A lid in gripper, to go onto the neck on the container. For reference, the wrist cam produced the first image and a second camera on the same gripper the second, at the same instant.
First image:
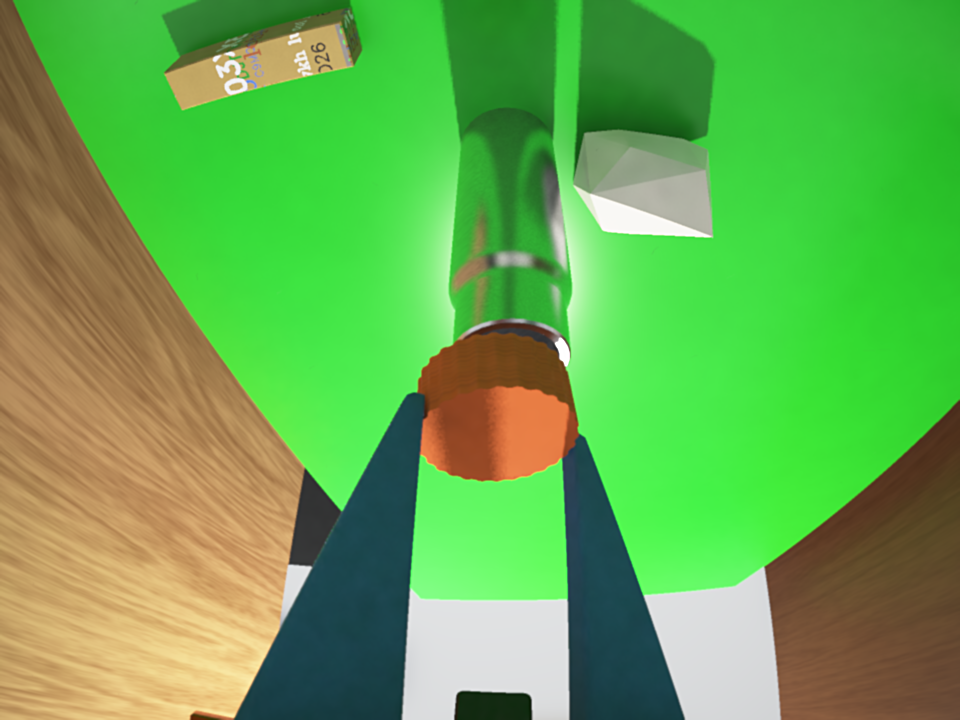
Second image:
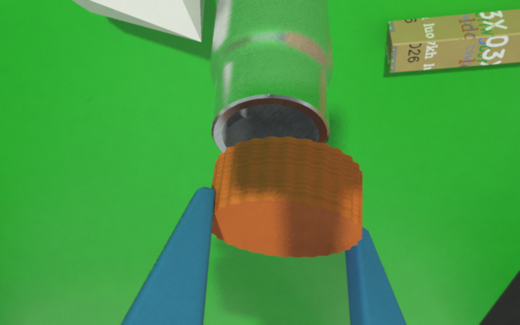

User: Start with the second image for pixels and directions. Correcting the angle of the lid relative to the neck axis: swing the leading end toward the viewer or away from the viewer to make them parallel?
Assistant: away
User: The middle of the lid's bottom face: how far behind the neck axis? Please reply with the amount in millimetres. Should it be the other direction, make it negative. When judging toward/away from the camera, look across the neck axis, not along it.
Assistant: 3
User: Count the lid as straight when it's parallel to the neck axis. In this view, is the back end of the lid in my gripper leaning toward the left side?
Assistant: Yes
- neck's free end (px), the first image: (511, 359)
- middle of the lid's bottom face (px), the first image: (493, 387)
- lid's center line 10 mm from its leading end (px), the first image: (496, 416)
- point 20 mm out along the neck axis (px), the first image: (512, 418)
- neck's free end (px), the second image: (270, 136)
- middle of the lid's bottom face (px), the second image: (287, 174)
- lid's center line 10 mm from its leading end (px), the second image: (285, 206)
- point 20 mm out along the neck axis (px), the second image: (269, 194)
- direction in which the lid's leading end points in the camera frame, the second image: [0.10, -0.88, 0.47]
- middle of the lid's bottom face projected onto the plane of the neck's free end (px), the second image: (287, 142)
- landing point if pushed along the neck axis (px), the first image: (493, 353)
